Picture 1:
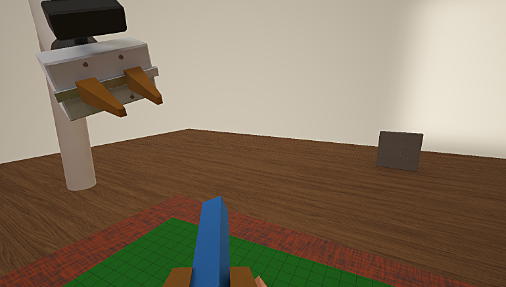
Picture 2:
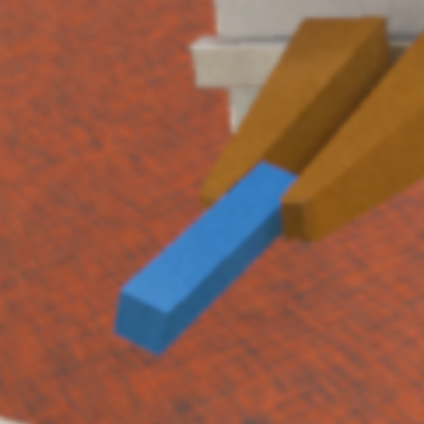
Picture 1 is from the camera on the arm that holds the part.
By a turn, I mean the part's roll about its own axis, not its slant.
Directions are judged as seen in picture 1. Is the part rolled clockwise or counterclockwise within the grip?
counterclockwise

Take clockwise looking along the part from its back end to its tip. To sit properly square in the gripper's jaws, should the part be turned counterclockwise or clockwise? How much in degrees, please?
clockwise, 21°

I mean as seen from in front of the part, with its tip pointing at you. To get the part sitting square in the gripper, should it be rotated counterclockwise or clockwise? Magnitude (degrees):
counterclockwise, 21°
